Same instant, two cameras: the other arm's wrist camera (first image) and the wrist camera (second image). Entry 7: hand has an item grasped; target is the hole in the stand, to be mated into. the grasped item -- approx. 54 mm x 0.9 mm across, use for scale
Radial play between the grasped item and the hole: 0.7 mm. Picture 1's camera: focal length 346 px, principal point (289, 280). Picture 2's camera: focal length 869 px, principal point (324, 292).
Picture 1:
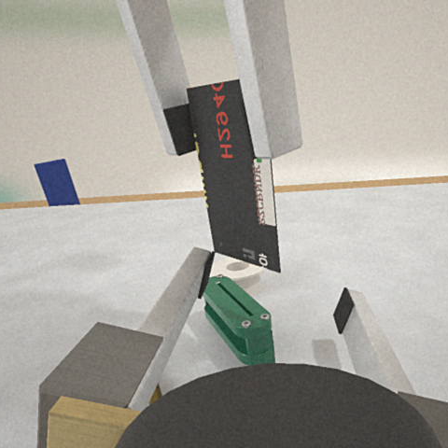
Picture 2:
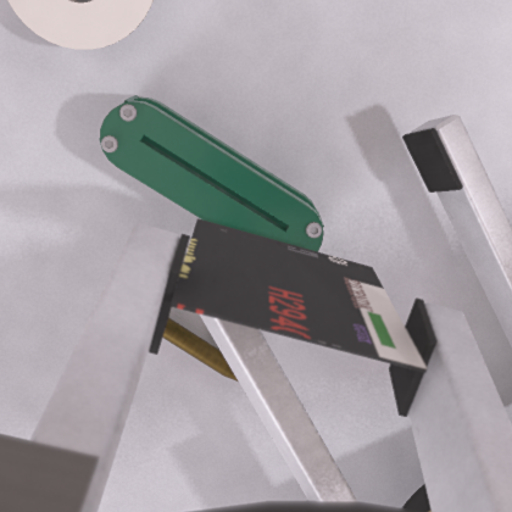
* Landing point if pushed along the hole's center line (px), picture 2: (282, 222)
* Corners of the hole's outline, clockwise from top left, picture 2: (144, 135), (289, 226), (285, 232), (140, 141)
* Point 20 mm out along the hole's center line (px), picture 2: (213, 194)
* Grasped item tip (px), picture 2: (285, 244)
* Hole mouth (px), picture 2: (216, 184)
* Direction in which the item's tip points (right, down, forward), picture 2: [-0.08, -0.27, 0.96]
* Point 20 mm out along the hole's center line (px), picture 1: (228, 269)
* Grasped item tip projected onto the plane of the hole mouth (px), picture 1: (251, 312)
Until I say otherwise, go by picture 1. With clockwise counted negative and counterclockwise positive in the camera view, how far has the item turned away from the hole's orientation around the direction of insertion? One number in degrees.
+16.6°
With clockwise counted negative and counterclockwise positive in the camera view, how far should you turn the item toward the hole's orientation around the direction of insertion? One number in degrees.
-16.6°
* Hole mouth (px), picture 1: (233, 297)
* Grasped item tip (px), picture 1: (244, 261)
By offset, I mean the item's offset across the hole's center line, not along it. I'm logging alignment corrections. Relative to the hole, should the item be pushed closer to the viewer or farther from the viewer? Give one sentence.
It should be pushed farther from the viewer.
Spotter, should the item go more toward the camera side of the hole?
No
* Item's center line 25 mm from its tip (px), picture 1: (238, 217)
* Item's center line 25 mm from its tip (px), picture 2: (289, 264)
